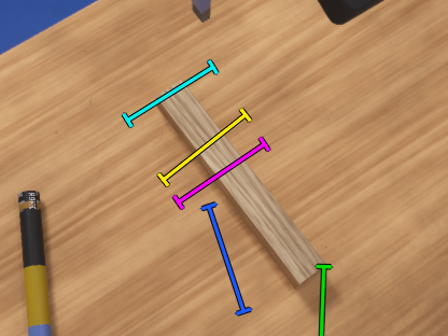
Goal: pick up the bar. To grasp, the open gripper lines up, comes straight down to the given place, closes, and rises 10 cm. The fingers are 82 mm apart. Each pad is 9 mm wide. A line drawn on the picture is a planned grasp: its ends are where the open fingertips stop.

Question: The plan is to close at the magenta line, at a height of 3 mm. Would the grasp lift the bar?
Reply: Yes.
